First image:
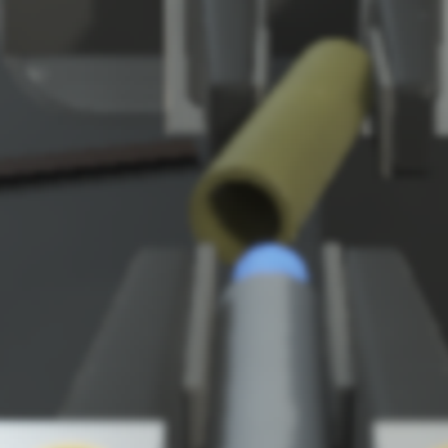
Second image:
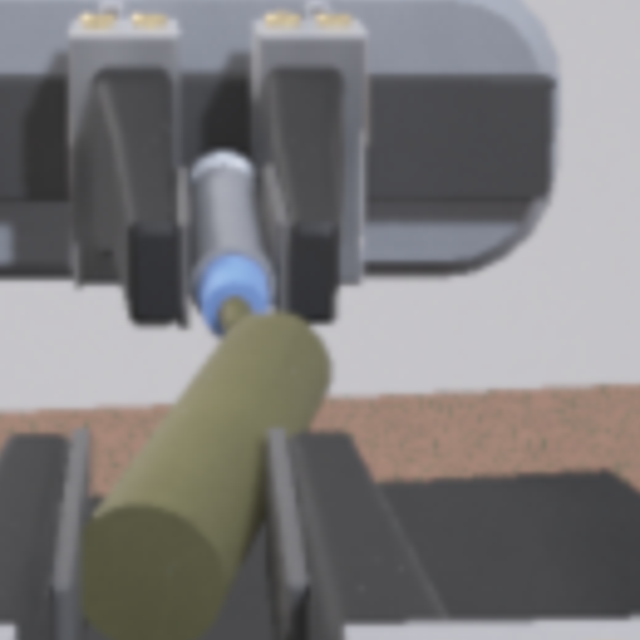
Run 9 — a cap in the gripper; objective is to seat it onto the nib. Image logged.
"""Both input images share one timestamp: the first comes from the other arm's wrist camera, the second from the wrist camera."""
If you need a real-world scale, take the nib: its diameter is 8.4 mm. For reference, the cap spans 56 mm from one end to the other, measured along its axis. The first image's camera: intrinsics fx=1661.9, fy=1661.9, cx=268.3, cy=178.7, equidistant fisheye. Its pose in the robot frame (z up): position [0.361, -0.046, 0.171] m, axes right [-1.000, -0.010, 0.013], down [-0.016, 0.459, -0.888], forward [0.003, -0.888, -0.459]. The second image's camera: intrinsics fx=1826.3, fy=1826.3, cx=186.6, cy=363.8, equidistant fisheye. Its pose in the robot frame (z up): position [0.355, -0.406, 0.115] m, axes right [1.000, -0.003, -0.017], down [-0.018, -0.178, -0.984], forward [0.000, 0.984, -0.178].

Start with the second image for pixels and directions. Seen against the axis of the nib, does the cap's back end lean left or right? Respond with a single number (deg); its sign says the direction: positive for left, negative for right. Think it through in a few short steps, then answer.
Leading end at (273, 367)
50 mm back along its center line: (164, 548)
If it were straight, that would be at (304, 567)
The difference has a component of 136.7 px left
At about 12.24 px/mm, that's 136.7 / 12.24 = 11.2 mm
Its back end leans asin(11.2 / 50) = 13° that way, so its leading end points right
Answer: 13

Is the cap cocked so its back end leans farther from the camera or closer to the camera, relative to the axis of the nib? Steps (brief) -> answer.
Leading end at (273, 367)
50 mm back along its center line: (164, 548)
If it were straight, that would be at (304, 567)
The difference has a component of 29.3 px closer to the camera
At about 11.07 px/mm, that's 29.3 / 11.07 = 2.6 mm
Its back end leans asin(2.6 / 50) = 3° that way, so its leading end points farther from the camera
Answer: closer

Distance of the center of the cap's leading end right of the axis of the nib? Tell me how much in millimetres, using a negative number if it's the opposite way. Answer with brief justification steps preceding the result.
Leading end at (273, 367), nib at (237, 329)
Gap along the axis ≈ 12.9 mm
Pushed straight on, it lands at (268, 331)
Its miss has a component of 30.6 px right
Scale that way ≈ 8.79 px/mm
Offset = 30.6 / 8.79 = 3.5 mm
Answer: 3.5

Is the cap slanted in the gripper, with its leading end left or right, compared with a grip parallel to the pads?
right

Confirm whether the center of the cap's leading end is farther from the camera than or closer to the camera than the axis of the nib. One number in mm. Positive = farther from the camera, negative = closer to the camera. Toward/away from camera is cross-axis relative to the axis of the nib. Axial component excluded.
0.7

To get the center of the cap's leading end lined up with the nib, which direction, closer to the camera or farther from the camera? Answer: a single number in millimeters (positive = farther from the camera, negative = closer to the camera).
-0.7
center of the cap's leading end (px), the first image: (241, 218)
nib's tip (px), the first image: (271, 257)
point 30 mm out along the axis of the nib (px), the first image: (272, 170)
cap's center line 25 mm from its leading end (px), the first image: (289, 149)
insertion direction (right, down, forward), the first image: [-0.01, 0.32, -0.95]
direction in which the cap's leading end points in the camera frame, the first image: [-0.24, 0.33, -0.91]
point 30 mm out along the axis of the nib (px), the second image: (246, 423)
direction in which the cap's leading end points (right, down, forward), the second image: [0.22, -0.29, 0.93]
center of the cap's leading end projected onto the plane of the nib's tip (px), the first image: (238, 259)

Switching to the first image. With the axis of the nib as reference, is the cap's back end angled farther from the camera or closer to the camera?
closer

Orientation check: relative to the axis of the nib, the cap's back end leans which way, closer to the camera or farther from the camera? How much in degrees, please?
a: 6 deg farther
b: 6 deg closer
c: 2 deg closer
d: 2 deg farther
c

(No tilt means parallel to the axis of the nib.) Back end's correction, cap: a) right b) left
b

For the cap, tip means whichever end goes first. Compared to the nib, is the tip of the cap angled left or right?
Left.
